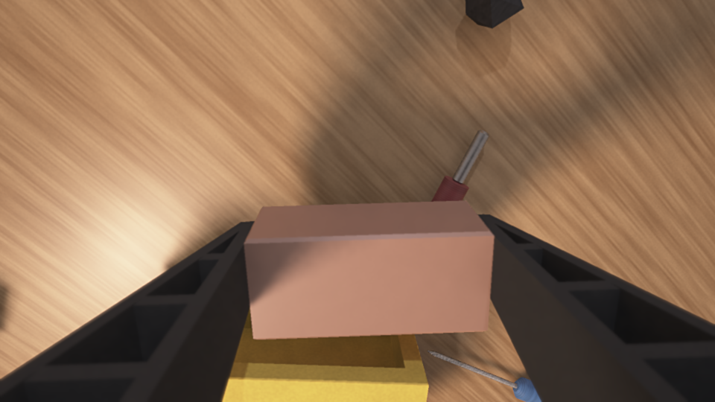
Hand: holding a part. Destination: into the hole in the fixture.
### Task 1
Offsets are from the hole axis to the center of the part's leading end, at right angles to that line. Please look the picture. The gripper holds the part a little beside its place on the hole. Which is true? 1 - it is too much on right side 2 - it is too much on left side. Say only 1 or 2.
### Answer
1
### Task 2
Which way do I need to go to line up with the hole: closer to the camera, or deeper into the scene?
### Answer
Deeper into the scene.
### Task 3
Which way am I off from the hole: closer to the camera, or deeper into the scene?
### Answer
Closer to the camera.
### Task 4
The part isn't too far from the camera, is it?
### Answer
No, it isn't.
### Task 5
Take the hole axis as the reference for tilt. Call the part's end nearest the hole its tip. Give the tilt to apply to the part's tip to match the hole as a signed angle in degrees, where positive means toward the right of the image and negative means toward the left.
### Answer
-6°
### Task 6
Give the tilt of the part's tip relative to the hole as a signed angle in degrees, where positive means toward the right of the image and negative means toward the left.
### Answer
+6°
